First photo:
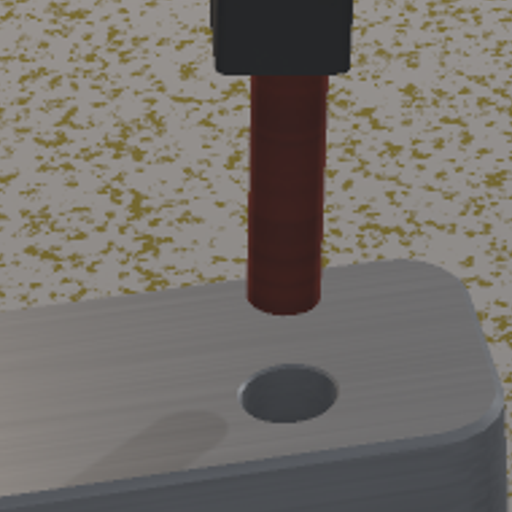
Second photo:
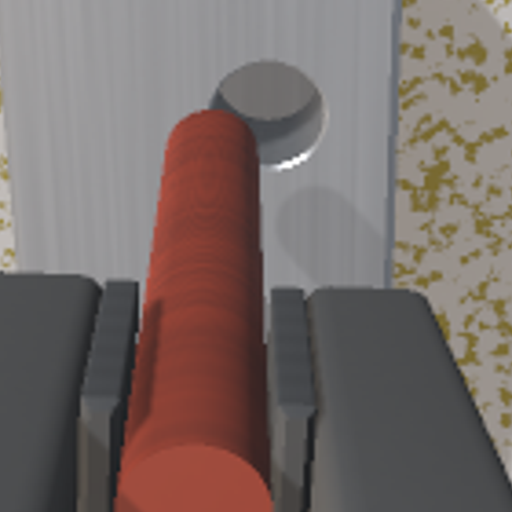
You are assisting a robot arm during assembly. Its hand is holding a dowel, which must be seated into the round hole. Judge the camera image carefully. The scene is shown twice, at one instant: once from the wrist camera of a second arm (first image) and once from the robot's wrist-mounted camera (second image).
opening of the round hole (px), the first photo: (288, 393)
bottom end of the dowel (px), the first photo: (283, 295)
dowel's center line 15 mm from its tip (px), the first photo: (287, 171)
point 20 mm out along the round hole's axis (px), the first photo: (275, 231)
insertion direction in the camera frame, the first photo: [0.02, 0.83, 0.56]
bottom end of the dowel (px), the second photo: (212, 153)
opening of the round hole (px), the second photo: (268, 116)
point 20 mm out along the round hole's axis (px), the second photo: (269, 223)
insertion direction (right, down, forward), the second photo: [-0.01, -0.39, 0.92]
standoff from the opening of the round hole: 9.1 mm
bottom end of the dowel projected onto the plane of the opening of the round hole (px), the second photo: (215, 108)
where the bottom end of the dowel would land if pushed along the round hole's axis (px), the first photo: (289, 366)

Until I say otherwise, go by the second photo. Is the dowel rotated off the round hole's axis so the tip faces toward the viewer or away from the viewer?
away

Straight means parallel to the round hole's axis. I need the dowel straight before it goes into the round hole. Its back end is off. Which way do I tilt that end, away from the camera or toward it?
Away from the camera.

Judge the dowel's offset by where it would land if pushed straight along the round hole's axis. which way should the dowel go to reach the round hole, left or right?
right
